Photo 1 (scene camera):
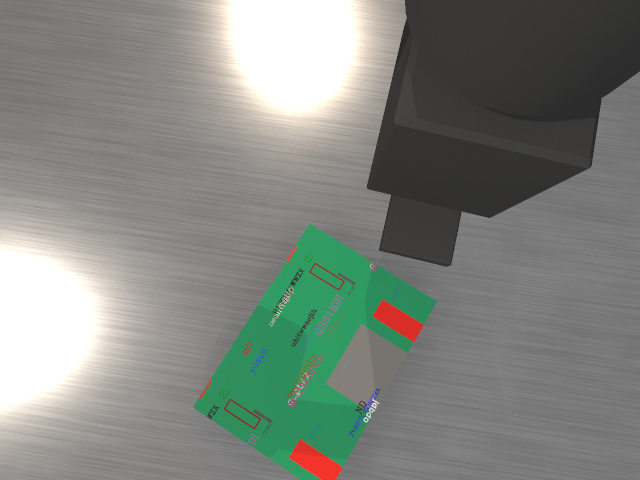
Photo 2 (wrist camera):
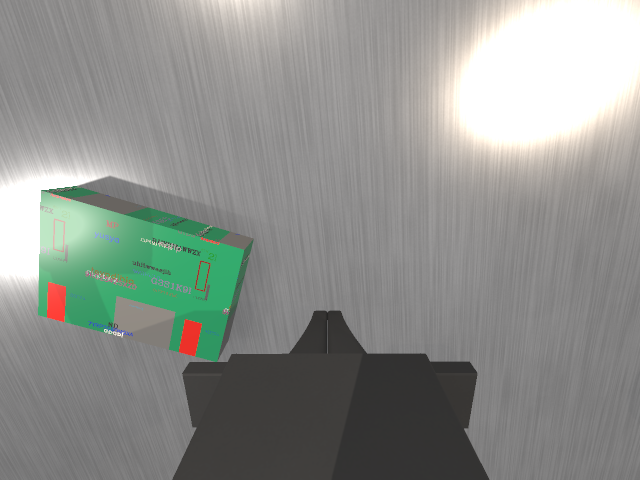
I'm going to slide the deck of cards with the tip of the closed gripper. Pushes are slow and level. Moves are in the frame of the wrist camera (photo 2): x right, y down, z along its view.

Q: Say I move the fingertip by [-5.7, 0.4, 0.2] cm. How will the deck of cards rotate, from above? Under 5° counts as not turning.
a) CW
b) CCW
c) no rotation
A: a

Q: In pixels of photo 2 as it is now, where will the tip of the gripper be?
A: [213, 320]

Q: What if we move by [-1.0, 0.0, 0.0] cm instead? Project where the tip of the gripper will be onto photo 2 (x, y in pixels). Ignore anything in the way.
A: [307, 314]

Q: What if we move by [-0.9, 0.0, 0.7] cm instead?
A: [309, 310]

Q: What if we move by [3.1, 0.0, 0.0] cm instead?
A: [390, 314]

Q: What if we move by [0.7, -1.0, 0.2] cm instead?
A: [341, 293]
